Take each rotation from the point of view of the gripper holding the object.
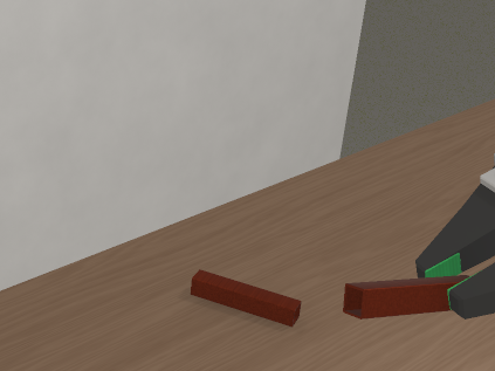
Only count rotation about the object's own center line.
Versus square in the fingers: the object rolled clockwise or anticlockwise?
Clockwise

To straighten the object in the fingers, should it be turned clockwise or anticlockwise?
Anticlockwise
